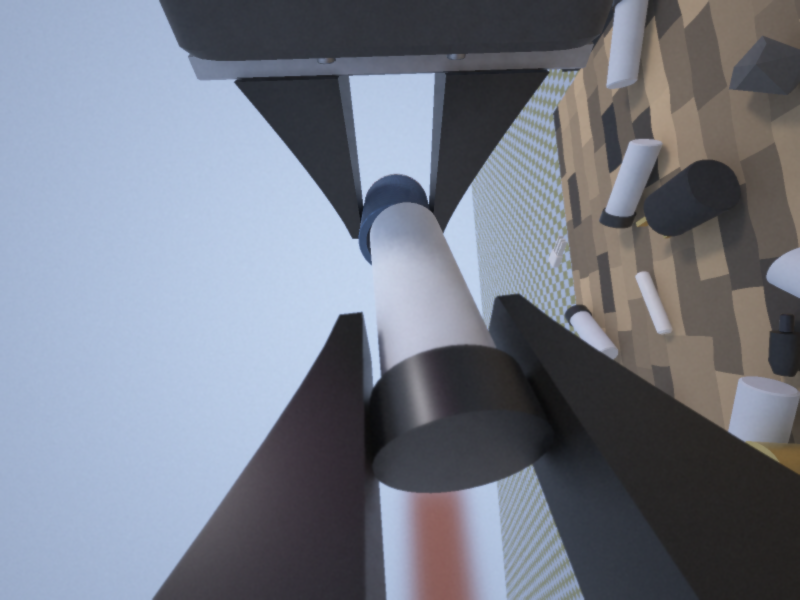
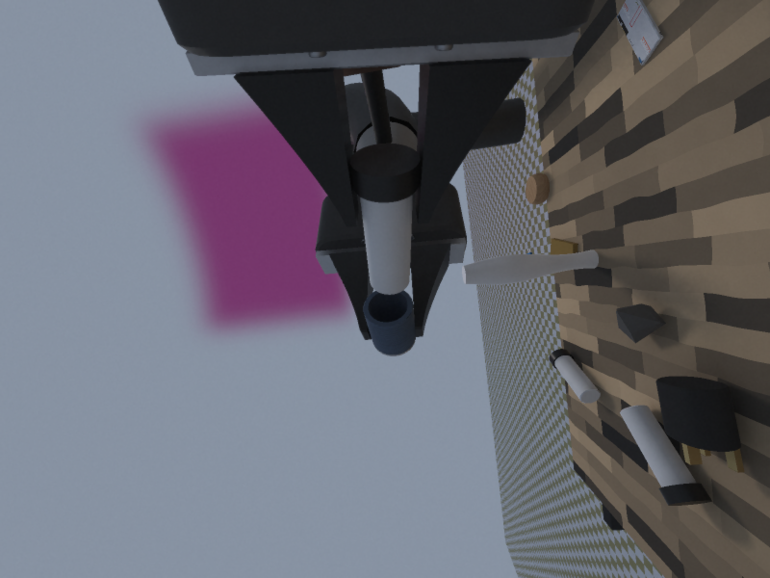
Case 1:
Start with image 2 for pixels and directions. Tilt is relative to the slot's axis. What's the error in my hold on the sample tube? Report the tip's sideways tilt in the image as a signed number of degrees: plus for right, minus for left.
-5°
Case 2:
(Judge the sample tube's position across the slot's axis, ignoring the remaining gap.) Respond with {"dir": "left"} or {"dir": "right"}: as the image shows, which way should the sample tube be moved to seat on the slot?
{"dir": "left"}
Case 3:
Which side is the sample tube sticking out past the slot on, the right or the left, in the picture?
right
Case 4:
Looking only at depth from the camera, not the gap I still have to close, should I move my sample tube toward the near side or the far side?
Toward the near side.
